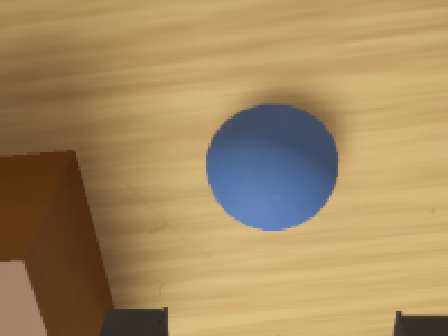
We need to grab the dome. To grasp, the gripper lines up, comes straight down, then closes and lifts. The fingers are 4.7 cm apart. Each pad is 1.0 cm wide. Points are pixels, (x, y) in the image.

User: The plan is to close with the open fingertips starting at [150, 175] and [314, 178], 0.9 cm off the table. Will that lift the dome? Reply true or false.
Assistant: false
